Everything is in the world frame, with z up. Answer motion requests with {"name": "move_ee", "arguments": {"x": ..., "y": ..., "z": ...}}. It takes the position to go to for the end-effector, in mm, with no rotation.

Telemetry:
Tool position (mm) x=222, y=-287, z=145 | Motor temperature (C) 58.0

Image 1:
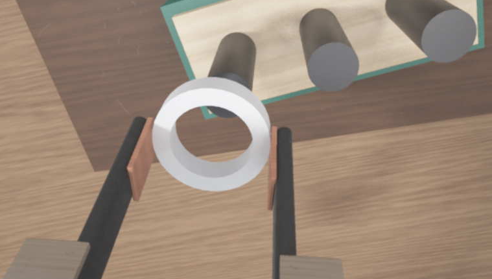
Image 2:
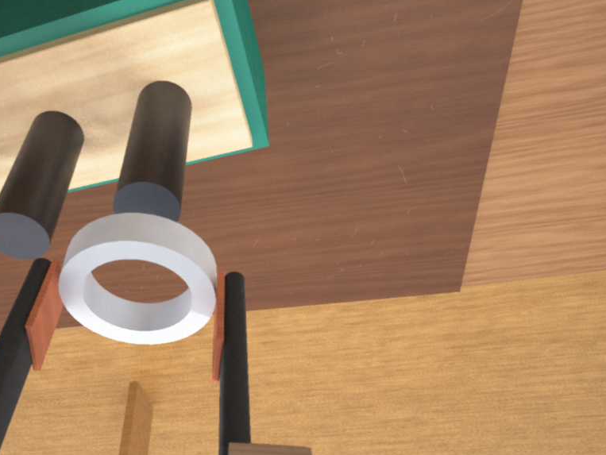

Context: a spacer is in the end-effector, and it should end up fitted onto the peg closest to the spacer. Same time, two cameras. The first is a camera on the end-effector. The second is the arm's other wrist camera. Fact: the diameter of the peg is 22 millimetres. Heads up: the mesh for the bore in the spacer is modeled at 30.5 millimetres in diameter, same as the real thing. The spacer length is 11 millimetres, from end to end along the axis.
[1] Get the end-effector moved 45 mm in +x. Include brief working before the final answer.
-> Now at x=222, y=-287, z=145
Move by x=45, y=0, z=0
x: 222 + 45 = 267
y: -287 + 0 = -287
z: 145 + 0 = 145
Answer: {"name": "move_ee", "arguments": {"x": 267, "y": -287, "z": 145}}
